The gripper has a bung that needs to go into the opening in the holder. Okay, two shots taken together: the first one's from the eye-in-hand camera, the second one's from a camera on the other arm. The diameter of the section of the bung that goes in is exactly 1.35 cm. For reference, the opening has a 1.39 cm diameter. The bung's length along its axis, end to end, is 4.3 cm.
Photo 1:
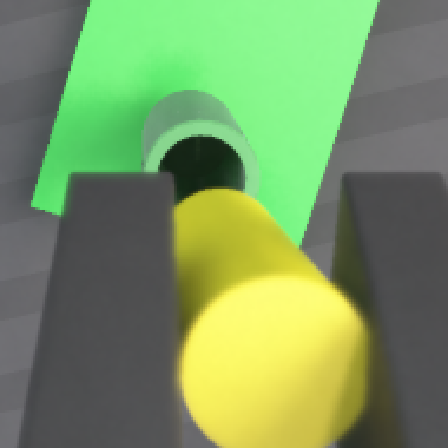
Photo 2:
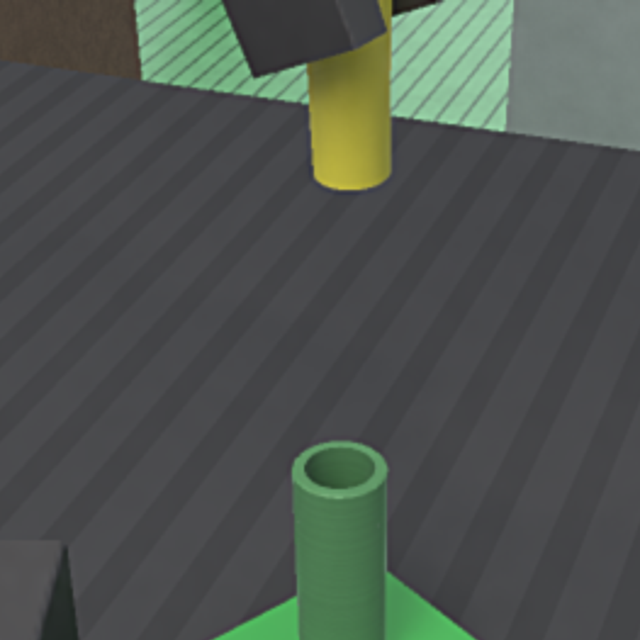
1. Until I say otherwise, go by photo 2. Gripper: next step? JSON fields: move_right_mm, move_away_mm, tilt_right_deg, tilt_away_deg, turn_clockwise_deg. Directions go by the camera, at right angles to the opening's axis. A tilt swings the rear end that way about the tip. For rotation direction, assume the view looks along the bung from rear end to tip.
{"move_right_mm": -2.7, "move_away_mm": 0.9, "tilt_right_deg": 1, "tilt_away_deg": 2, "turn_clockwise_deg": 0}

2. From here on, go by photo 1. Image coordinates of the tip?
(219, 247)

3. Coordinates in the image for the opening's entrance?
(201, 179)

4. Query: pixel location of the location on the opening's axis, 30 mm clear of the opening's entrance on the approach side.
(211, 216)

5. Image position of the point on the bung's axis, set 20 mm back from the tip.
(241, 293)

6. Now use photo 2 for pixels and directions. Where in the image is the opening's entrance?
(339, 467)

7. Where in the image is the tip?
(352, 171)

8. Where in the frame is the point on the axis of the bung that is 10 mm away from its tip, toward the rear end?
(350, 114)

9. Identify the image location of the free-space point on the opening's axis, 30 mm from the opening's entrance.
(338, 333)

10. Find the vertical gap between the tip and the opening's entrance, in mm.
61

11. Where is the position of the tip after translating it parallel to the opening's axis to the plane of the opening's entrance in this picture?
(353, 470)

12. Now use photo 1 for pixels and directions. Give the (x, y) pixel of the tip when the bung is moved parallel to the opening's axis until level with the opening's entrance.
(196, 161)
